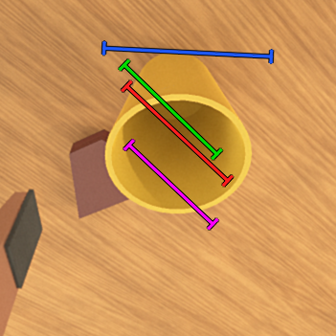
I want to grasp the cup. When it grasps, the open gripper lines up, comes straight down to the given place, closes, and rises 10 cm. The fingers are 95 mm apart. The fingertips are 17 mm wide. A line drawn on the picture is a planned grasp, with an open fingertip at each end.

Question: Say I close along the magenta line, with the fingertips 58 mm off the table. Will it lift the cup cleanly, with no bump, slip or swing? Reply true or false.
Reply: false
